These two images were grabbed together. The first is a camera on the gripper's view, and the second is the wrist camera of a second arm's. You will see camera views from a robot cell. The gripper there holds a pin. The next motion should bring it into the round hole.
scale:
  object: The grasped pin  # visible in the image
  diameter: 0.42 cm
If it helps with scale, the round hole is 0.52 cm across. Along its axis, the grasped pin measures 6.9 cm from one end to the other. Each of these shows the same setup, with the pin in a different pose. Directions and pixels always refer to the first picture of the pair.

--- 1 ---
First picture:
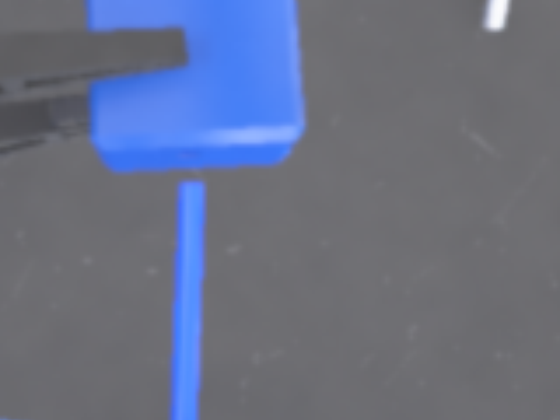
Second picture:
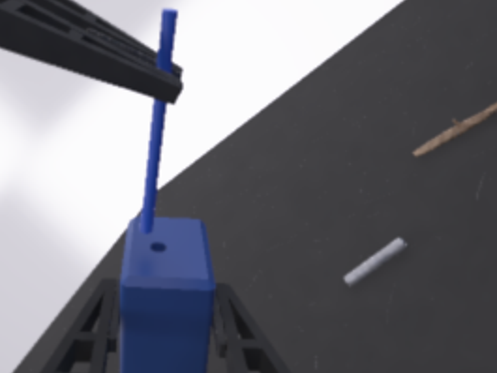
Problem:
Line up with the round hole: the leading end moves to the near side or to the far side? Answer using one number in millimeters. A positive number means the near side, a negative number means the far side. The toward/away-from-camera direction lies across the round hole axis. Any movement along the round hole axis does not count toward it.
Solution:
-4
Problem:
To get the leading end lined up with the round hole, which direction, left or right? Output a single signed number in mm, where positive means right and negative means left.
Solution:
0
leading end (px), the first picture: [191, 184]
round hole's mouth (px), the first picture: [188, 155]
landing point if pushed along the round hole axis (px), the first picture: [189, 151]
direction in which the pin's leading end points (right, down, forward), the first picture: [0.04, -1.00, 0.09]

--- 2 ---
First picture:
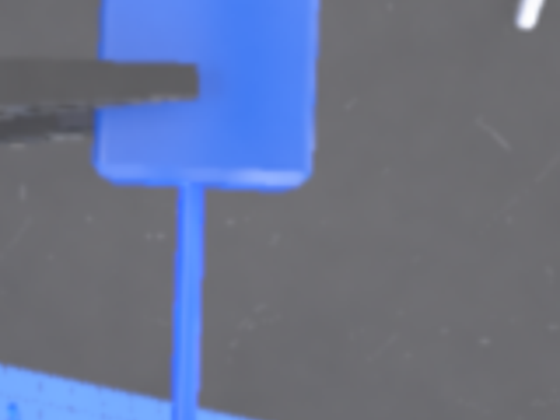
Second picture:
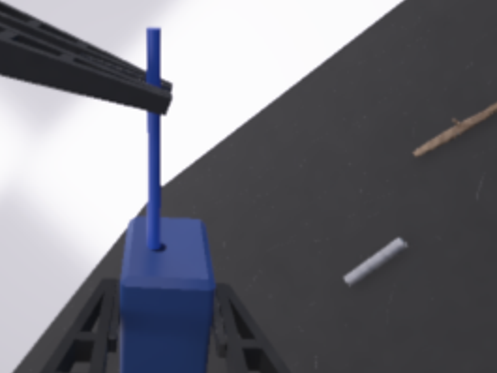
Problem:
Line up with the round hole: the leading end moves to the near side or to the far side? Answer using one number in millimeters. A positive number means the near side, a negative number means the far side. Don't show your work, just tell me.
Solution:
-1
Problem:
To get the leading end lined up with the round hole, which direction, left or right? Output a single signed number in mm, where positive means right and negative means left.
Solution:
0
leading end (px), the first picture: [191, 184]
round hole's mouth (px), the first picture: [190, 183]
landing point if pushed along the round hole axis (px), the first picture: [191, 183]
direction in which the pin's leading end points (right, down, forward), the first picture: [0.04, -1.00, 0.09]
